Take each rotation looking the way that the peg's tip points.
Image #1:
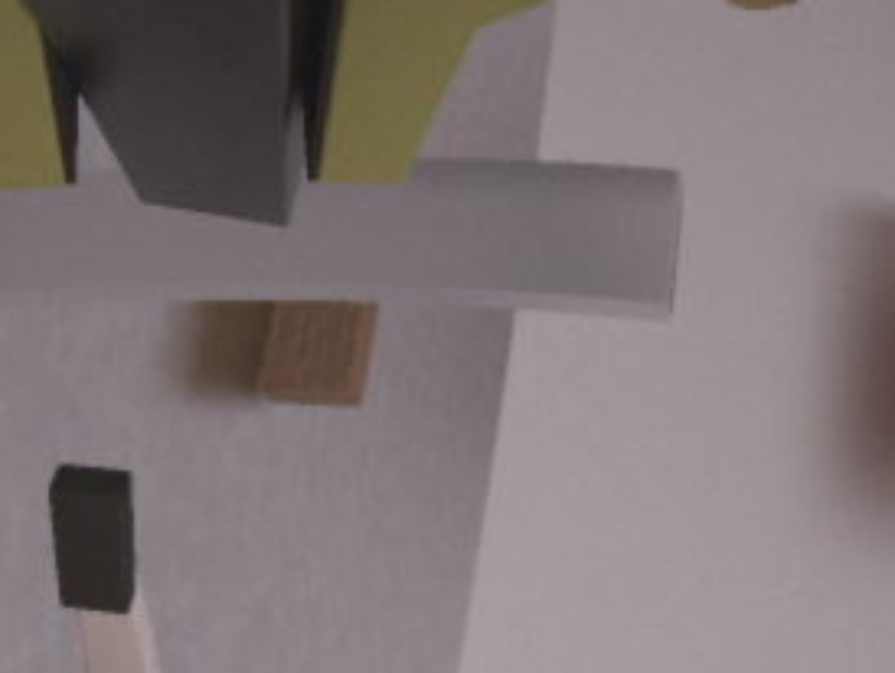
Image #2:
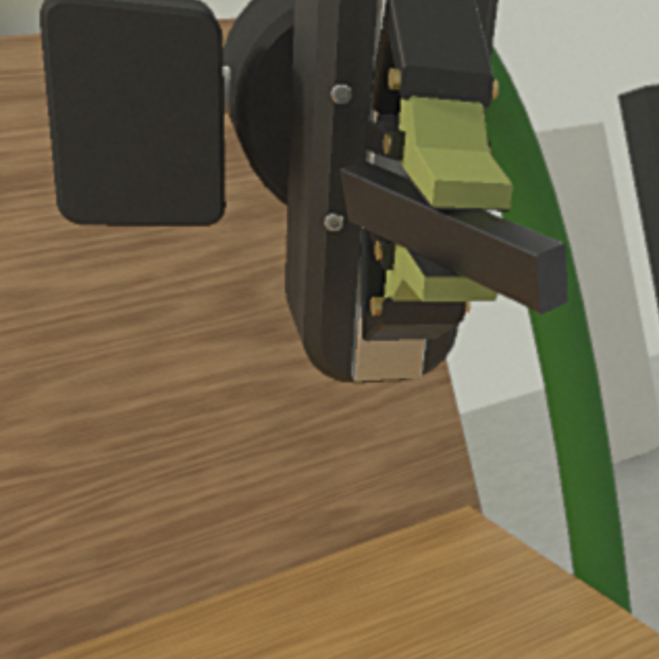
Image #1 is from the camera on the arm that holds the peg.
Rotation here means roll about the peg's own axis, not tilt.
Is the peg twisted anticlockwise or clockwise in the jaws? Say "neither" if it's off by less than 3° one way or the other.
clockwise
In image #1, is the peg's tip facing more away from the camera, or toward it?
away
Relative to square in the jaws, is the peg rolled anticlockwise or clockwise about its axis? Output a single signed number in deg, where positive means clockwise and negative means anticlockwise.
12
